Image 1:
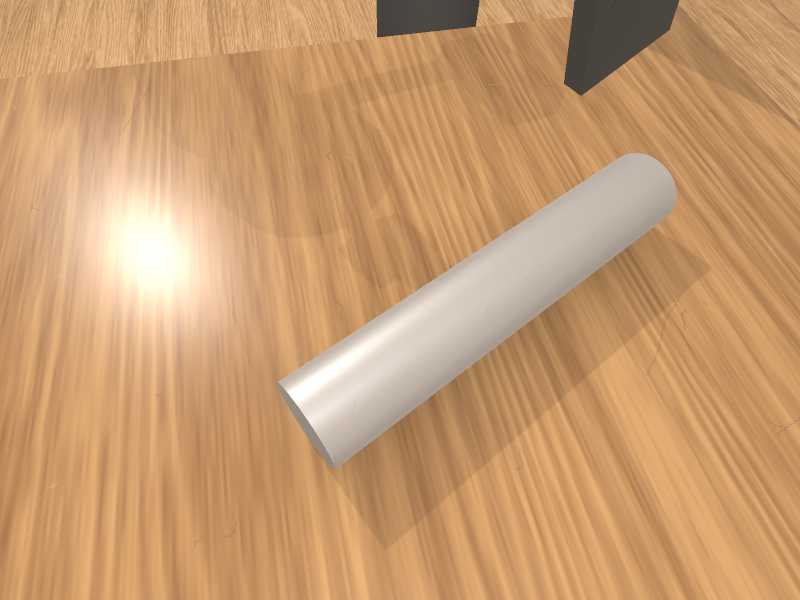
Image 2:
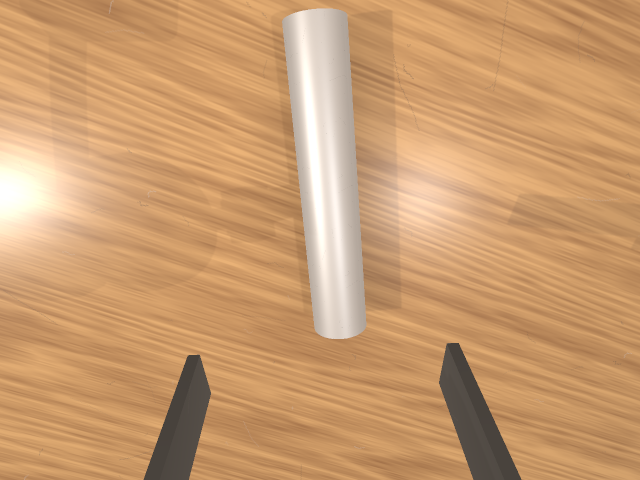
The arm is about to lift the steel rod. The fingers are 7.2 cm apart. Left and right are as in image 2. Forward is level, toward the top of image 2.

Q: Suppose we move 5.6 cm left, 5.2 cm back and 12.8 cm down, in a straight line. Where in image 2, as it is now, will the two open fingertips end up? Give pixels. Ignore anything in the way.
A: (182, 322) and (289, 317)

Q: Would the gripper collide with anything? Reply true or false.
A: false

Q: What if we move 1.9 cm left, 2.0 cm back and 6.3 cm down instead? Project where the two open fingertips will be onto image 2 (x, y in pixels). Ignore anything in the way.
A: (206, 327) and (355, 321)

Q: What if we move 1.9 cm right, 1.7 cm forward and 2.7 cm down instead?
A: (275, 285) and (474, 276)
